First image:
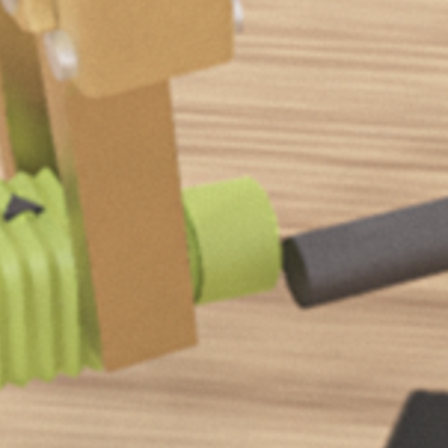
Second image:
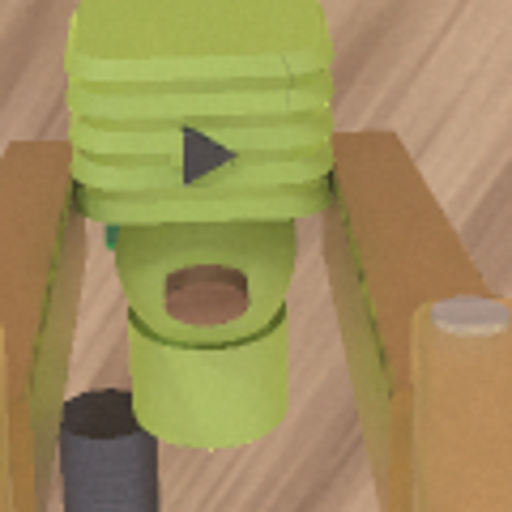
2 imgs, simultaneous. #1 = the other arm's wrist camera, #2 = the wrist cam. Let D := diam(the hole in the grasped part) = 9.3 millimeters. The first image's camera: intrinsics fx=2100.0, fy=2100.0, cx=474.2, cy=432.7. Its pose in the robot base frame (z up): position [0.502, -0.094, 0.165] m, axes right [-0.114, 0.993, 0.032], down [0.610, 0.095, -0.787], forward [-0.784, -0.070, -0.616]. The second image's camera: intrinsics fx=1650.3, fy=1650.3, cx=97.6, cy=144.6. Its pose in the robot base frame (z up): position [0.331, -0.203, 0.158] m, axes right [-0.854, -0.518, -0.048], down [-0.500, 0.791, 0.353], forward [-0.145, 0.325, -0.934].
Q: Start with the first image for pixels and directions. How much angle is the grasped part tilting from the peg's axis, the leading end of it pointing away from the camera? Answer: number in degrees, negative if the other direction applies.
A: +2
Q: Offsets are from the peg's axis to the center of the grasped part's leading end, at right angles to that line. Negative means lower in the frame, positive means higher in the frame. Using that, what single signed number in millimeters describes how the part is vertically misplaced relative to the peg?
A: +5.6 mm
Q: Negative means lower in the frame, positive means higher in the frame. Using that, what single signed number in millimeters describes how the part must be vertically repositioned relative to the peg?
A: -5.6 mm
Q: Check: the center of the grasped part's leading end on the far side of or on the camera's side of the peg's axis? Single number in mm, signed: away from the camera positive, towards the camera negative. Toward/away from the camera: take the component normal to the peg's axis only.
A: +7.8
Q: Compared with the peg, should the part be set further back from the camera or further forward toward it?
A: Further forward
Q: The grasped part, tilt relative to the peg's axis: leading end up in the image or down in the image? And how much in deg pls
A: down, 3°
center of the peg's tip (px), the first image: (295, 273)
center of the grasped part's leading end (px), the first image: (259, 234)
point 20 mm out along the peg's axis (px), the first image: (136, 314)
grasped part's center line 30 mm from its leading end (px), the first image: (20, 279)
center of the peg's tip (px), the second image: (106, 413)
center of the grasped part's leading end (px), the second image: (210, 406)
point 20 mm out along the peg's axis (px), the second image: (94, 213)
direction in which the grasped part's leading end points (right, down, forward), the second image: [0.06, 0.91, 0.41]
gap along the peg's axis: 0.6 mm
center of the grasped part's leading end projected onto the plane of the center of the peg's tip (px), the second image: (210, 411)
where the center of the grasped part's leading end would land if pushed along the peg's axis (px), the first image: (263, 233)
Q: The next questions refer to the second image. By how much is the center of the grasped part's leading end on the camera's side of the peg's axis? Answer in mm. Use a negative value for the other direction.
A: +0.4
